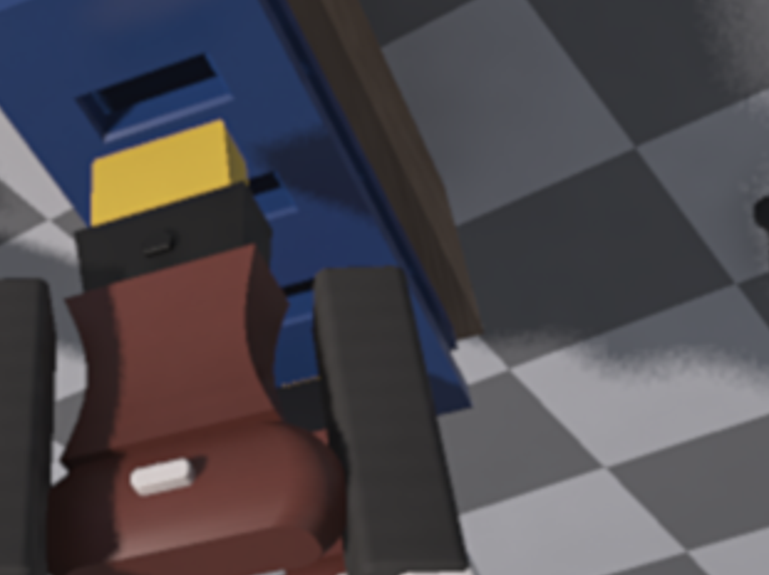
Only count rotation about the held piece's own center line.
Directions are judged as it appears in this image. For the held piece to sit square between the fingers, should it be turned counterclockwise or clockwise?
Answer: clockwise

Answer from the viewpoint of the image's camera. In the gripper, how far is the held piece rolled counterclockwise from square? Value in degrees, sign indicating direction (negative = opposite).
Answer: 20.8

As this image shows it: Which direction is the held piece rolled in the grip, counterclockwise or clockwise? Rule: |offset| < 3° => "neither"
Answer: counterclockwise

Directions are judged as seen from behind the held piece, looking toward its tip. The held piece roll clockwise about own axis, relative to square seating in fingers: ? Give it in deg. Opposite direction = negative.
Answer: -20.8
